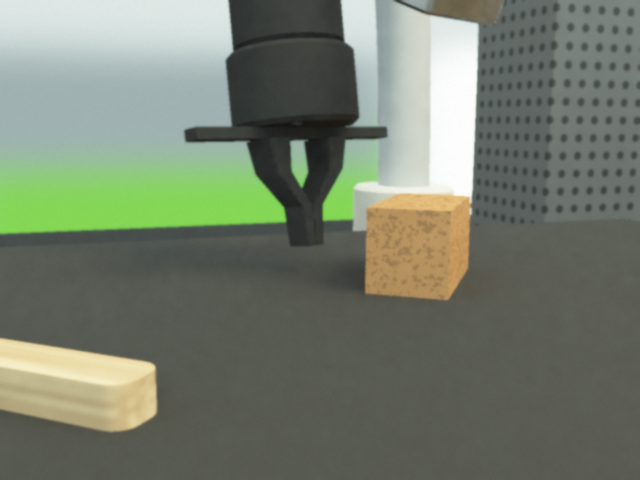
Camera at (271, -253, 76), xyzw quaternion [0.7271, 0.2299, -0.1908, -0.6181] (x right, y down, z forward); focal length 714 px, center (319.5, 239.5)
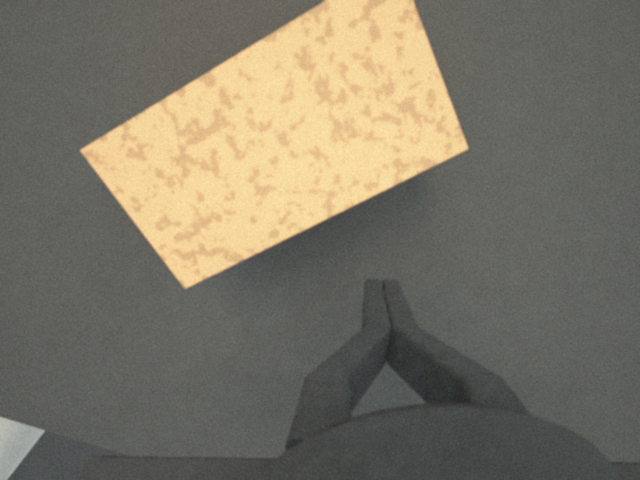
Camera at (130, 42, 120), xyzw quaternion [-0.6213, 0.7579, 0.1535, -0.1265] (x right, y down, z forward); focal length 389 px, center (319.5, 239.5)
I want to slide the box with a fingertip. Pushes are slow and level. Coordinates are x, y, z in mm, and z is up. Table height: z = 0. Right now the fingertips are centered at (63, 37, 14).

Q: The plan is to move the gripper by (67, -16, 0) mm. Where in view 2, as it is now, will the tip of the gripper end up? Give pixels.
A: (408, 56)

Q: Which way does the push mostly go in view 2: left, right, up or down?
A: up

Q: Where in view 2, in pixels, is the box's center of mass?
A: (282, 135)

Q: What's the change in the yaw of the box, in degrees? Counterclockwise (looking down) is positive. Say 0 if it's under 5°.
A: 35

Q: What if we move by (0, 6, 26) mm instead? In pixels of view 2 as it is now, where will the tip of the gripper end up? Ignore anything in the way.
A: (368, 356)
